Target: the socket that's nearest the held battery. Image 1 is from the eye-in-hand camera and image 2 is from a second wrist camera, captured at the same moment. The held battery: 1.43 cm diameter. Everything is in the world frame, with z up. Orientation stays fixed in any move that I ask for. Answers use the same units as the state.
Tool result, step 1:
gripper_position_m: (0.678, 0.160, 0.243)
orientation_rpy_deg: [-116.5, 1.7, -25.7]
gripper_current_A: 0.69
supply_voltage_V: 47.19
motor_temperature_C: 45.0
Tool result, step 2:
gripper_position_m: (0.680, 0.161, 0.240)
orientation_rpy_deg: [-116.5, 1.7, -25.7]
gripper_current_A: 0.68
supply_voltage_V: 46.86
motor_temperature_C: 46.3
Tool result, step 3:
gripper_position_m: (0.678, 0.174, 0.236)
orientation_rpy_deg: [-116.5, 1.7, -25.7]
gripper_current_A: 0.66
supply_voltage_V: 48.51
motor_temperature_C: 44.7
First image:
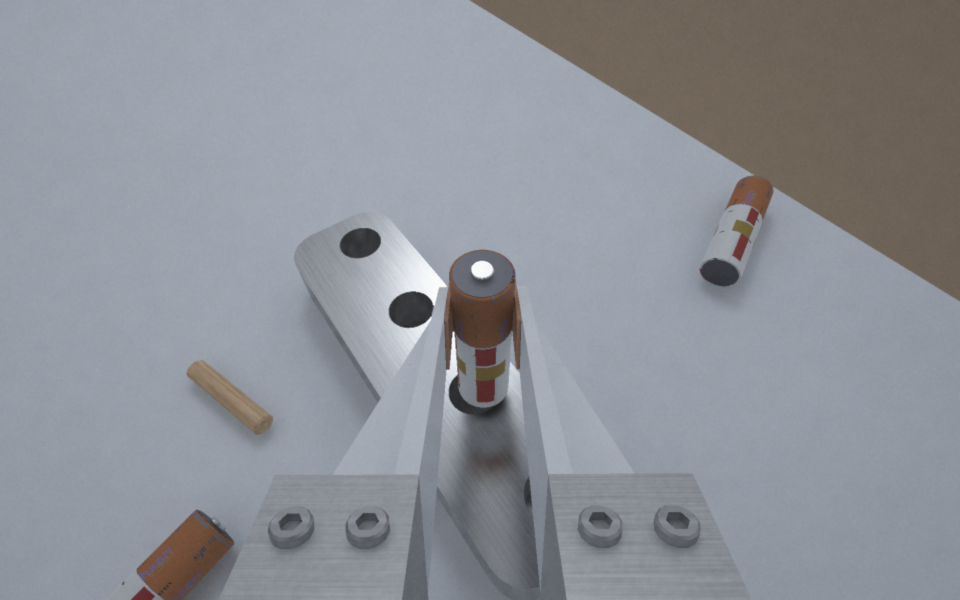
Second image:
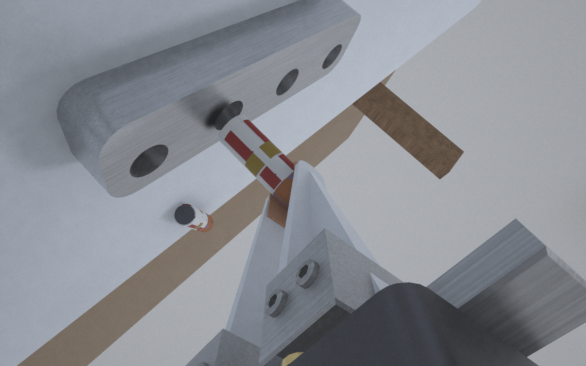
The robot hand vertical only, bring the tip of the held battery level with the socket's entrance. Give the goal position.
(0.678, 0.174, 0.232)
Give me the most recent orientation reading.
[-116.5, 1.7, -25.7]
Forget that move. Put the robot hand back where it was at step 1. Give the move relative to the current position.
(0.000, -0.014, 0.007)
